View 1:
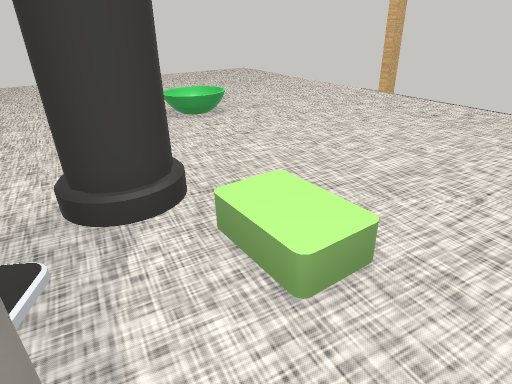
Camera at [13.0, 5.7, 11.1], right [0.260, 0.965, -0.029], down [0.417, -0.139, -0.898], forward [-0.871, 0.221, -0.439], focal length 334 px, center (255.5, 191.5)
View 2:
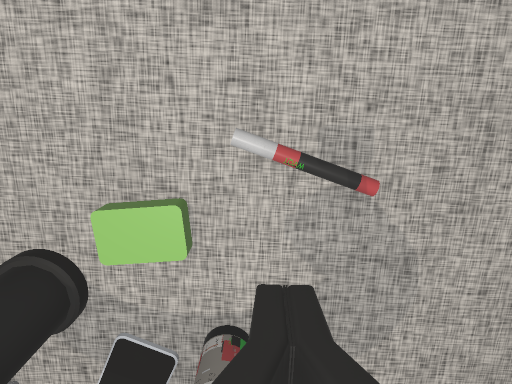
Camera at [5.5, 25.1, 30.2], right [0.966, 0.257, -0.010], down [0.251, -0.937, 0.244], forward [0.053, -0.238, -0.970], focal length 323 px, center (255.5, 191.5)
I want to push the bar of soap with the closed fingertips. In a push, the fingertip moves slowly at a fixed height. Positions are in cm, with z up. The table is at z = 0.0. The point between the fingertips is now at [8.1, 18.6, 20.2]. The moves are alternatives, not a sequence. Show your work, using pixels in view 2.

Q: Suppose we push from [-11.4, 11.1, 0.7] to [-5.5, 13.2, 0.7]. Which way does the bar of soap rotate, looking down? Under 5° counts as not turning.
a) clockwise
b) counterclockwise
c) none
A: Center of mass: [144, 231]
Path: [52, 209] to [116, 204]
Looking along the push, its line passes 2.7 cm left of the center of mass.
Pushing on the left turns it clockwise.
Answer: a

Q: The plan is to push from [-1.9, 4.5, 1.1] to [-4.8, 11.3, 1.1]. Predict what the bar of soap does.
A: Center of mass: [144, 231]
Path: [136, 293] to [119, 225]
Looking along the push, its line passes 2.3 cm left of the center of mass.
Pushing on the left turns it clockwise.
Answer: It slides, and turns clockwise by about 40° (seen from above).

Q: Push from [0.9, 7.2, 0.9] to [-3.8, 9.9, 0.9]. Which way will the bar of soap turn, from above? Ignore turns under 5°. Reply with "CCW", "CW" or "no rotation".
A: Center of mass: [144, 231]
Path: [169, 276] to [127, 240]
Looking along the push, its line passes 2.1 cm left of the center of mass.
Pushing on the left turns it clockwise.
Answer: CW

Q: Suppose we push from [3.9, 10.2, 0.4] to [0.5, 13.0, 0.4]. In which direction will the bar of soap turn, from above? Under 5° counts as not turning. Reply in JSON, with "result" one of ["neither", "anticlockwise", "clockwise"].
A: Center of mass: [144, 231]
Path: [205, 255] to [177, 221]
Looking along the push, its line passes 2.9 cm right of the center of mass.
Pushing on the right turns it counterclockwise.
Answer: {"result": "anticlockwise"}

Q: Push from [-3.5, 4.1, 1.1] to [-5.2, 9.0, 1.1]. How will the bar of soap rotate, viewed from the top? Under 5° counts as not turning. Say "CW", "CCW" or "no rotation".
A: Center of mass: [144, 231]
Path: [120, 294] to [110, 246]
Looking along the push, its line passes 3.5 cm left of the center of mass.
Pushing on the left turns it clockwise.
Answer: CW

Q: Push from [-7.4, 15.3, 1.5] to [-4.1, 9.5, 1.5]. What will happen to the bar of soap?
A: Center of mass: [144, 231]
Path: [95, 181] to [121, 246]
Looking along the push, its line passes 2.5 cm right of the center of mass.
Pushing on the right turns it counterclockwise.
Answer: It slides, and turns counterclockwise by about 45° (seen from above).
